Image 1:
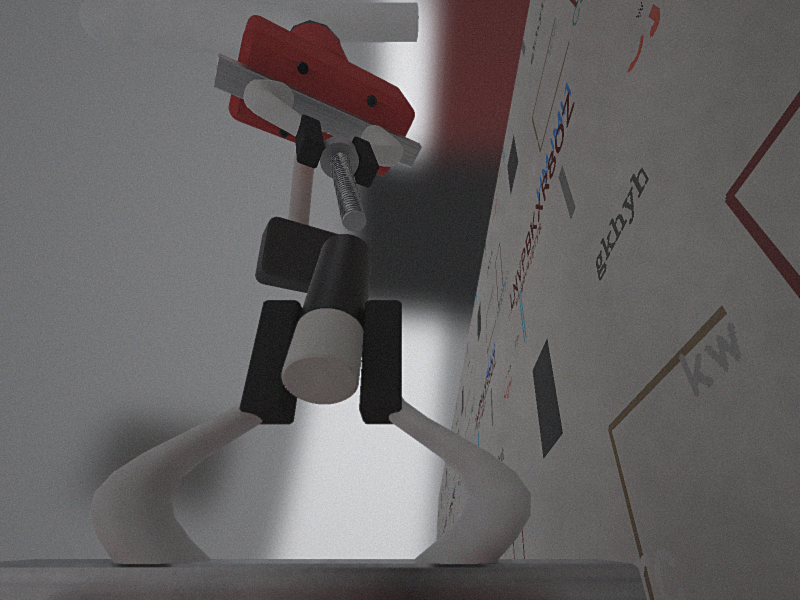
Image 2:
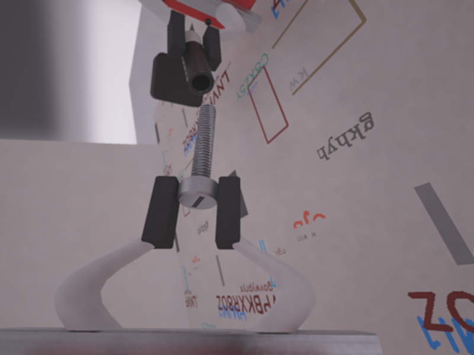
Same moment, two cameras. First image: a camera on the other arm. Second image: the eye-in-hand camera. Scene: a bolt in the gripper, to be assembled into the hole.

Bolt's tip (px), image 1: (354, 221)
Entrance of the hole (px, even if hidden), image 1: (346, 256)
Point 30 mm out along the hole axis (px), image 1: (356, 209)
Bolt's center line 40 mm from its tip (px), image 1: (340, 164)
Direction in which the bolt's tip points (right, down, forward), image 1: [0.22, 0.70, -0.68]
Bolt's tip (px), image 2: (208, 109)
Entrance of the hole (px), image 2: (201, 83)
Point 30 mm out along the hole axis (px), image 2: (212, 123)
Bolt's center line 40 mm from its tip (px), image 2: (200, 180)
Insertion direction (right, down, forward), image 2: [-0.24, -0.82, 0.52]
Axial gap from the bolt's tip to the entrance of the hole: 19.8 mm
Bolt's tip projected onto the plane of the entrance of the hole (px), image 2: (201, 84)
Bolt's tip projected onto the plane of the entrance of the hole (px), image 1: (347, 254)
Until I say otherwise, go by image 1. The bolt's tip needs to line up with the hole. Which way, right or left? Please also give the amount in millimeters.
Left, 0.1 mm
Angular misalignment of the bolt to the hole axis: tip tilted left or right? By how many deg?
Right, 14°
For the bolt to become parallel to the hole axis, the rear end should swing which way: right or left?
Right
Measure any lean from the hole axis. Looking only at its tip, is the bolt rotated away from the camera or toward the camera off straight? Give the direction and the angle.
Away from the camera, 4°
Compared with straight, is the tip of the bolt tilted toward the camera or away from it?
The tip is tilted 4° away from the camera.
